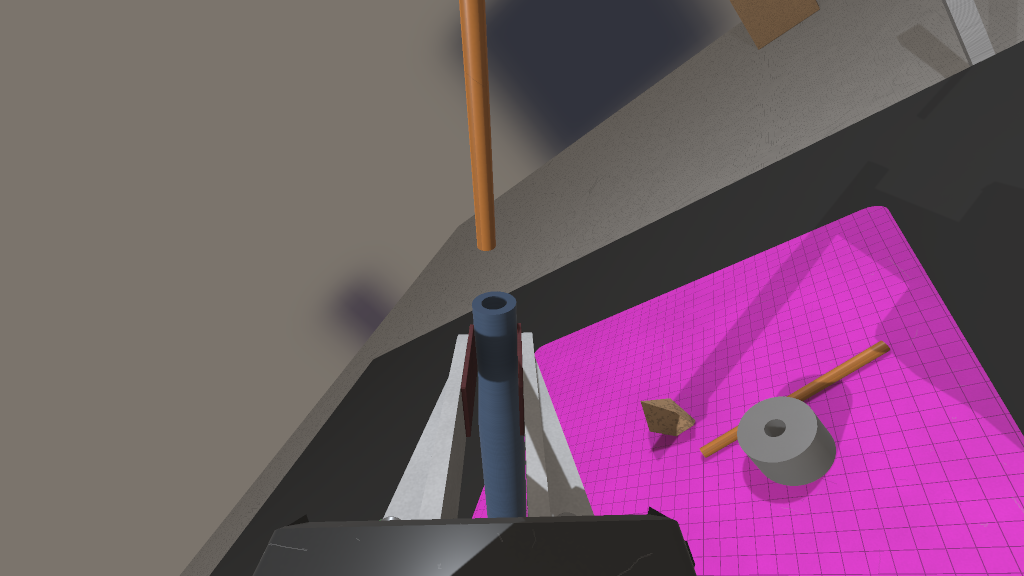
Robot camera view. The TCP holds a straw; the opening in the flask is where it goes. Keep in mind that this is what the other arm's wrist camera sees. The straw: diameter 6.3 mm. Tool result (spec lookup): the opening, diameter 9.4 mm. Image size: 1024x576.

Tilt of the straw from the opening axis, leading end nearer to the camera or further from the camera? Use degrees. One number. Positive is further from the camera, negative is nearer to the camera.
8
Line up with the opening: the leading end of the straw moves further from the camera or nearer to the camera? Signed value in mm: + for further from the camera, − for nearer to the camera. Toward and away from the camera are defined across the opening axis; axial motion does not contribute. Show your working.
Leading end at [486, 245], opening at [494, 302]
Gap along the axis ≈ 24.7 mm
Pushed straight in, it lands at [490, 307]
Its miss has a component of 5.0 px nearer to the camera
Scale that way ≈ 1.46 px/mm
Offset = 5.0 / 1.46 = 3.4 mm
=> 3.4
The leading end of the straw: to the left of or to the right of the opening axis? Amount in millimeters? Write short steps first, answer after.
Leading end at [486, 245], opening at [494, 302]
Gap along the axis ≈ 24.7 mm
Pushed straight in, it lands at [490, 307]
Its miss has a component of 3.8 px to the left
Scale that way ≈ 2.74 px/mm
Offset = 3.8 / 2.74 = 1.4 mm
=> 1.4 mm left
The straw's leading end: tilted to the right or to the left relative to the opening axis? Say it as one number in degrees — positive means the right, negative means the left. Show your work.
Leading end at [486, 245]
50 mm back along its center line: [477, 88]
If it were straight, that would be at [476, 83]
The difference has a component of 1.1 px to the right
At about 3.65 px/mm, that's 1.1 / 3.65 = 0.3 mm
Its tail end leans asin(0.3 / 50) = 0° that way
=> 0
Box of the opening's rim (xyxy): [481, 296, 506, 309]
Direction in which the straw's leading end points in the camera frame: [0.02, 0.78, 0.62]
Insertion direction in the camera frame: [0.03, 0.86, 0.50]
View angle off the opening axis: 58°
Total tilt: 8°
